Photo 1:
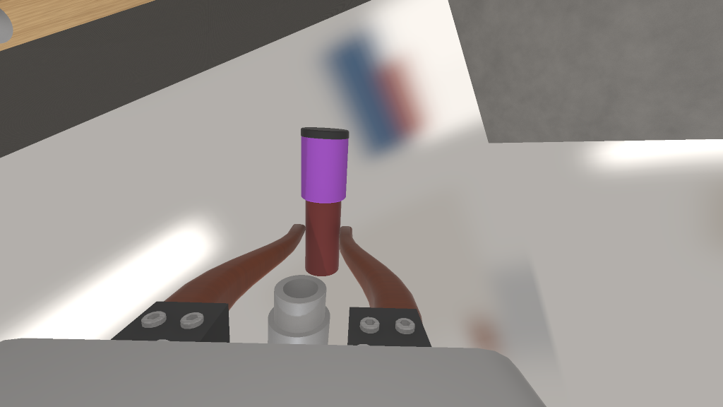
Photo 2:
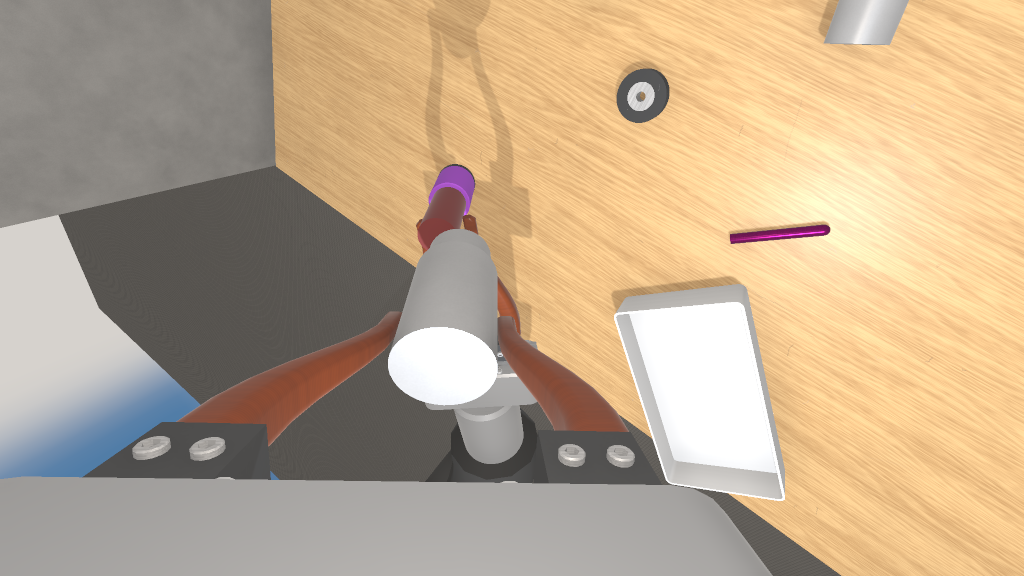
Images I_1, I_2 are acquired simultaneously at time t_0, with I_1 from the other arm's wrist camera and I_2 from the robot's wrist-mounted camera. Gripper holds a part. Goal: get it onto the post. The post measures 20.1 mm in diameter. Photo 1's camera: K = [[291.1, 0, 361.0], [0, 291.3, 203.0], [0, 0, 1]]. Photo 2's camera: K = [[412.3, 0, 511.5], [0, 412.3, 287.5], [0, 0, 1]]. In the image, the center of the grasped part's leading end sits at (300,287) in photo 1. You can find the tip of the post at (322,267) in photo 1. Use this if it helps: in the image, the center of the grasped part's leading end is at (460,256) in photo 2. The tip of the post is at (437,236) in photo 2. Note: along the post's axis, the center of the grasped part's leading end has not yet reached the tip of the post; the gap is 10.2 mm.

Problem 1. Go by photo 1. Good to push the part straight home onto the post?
No. Swing the part's tail end 2 deg right, pivoting on its leading end. Shift the part 12 mm right and 5 mm away from the camera. Then push it straight on.
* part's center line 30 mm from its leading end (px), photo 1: (299,330)
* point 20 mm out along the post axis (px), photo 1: (321,295)
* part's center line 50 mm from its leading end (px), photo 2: (450,320)
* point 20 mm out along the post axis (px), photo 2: (430,255)
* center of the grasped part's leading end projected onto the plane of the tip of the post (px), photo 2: (462,246)
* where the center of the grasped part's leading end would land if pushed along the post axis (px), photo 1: (300,272)
